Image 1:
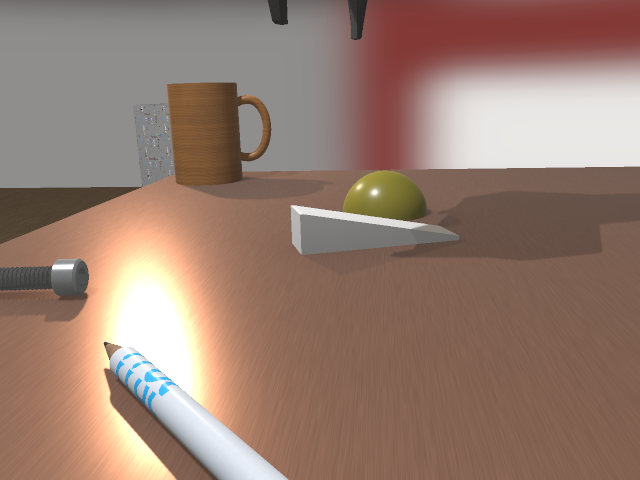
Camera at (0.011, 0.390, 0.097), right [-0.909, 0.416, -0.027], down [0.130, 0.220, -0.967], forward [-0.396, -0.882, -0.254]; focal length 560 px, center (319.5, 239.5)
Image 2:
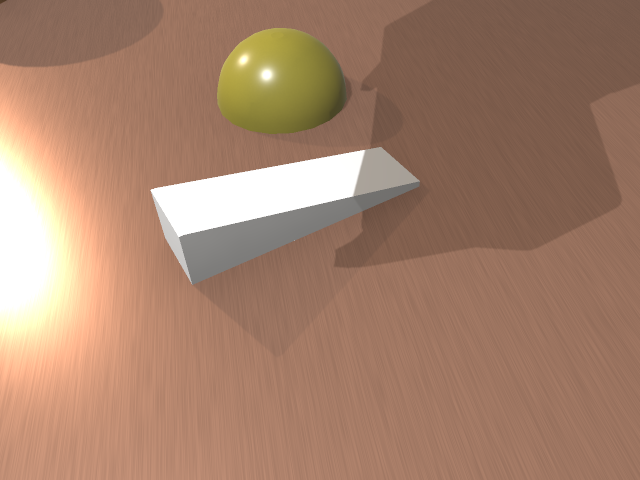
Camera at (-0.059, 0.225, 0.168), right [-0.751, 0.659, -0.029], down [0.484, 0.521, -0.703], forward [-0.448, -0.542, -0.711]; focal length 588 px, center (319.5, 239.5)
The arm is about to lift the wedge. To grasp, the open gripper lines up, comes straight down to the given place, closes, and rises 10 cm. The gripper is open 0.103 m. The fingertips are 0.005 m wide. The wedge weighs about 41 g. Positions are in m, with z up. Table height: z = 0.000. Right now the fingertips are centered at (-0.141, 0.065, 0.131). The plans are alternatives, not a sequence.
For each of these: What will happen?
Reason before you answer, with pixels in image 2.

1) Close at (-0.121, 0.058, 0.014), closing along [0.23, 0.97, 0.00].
Open fingertips: (133, 147) and (216, 309)
Their height above the table: 0.014 m
Way in: clear.
The fingers overlap it by 0.011 m from their tips.
Width at the pads: 0.029 m
Once gripped, the pads press on it head-on.
Weight: about 41 g
Center of mass: (265, 207), 0.038 m horizontally from the middle of where it's gripped
The pads can hold that.
Answer: It's held firmly, and lifts cleanly.

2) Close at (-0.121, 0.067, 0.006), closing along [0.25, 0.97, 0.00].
Open fingertips: (149, 169) and (232, 339)
Their height above the table: 0.006 m
Way in: clear.
The fingers overlap it by 0.019 m from their tips.
Width at the pads: 0.029 m
Once gripped, the pads press on it head-on.
Weight: about 41 g
Center of mass: (265, 207), 0.035 m horizontally from the middle of where it's gripped
The pads can hold that.
Answer: It's held firmly, and lifts cleanly.

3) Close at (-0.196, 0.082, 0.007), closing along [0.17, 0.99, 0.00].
Open fingertips: (292, 119) and (426, 247)
Their height above the table: 0.007 m
Way in: a finger hits the dome at (285, 80).
Answer: A finger hits the dome on the way in.
